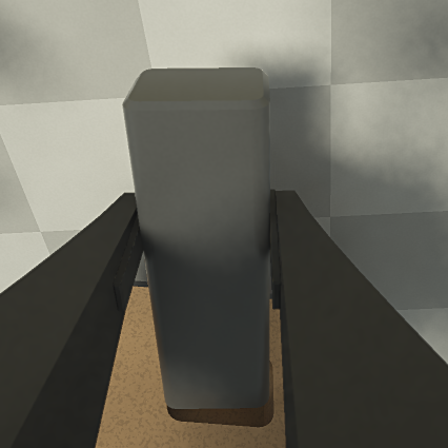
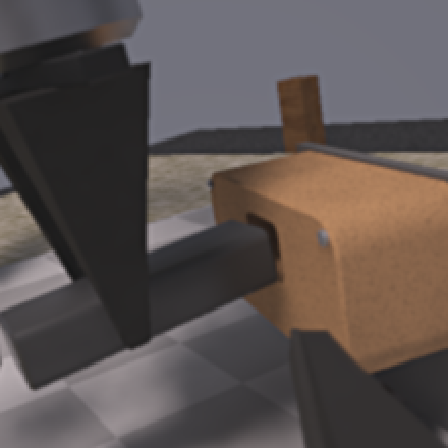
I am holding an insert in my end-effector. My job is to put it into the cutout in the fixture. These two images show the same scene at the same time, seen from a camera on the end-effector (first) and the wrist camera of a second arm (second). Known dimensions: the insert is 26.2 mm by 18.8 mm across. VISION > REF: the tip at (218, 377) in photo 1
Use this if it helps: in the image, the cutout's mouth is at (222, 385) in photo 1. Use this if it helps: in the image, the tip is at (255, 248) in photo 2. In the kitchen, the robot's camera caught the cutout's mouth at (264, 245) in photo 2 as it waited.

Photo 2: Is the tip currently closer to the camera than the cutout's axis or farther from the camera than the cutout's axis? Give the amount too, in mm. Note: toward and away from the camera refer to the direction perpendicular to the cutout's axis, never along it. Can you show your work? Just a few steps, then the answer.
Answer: Photo 2: tip at (255, 248), cutout at (264, 245)
Photo 1: tip at (218, 377), cutout at (222, 385)
Let g be the gap along the axis, d the offset away from photo 2's camera, and s the offset downward in photo 2
s ≈ 0.3 mm
In photo 2 it looks 3.1 mm out along the axis: 0.95 g + 0.32 d = 3.1
In photo 1 it looks -1.2 mm across the axis (right is positive): 0.92 d - 0.4 s = -1.2
Solving: g = 3.7 mm, d = -1.2 mm
=> 1.2 mm closer
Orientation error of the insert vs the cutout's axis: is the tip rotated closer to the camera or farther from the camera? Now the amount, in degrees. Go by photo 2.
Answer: 6° farther
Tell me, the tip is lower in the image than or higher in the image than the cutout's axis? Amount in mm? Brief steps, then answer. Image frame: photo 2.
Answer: Tip at (255, 248), cutout at (264, 245)
Gap along the axis ≈ 3.7 mm
Pushed straight in, it lands at (265, 246)
Its miss has a component of 0.8 px down in the image
Scale that way ≈ 3.05 px/mm
Offset = 0.8 / 3.05 = 0.3 mm
=> 0.3 mm lower
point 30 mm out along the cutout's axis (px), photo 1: (234, 312)
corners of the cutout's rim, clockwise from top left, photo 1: (175, 347), (272, 355), (274, 428), (164, 420)
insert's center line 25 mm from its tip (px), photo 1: (214, 307)
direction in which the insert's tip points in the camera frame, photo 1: [0.01, 0.89, 0.46]
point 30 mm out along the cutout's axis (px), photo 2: (177, 268)
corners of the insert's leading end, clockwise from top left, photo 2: (232, 220), (268, 231), (279, 279), (243, 264)
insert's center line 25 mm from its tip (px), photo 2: (188, 277)
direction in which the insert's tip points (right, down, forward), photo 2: [0.86, -0.36, 0.35]
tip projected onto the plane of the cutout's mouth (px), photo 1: (217, 385)
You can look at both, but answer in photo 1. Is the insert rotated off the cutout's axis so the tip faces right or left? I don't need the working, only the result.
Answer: right
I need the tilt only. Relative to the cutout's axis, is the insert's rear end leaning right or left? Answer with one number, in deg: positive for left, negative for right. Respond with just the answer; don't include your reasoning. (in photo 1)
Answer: 9
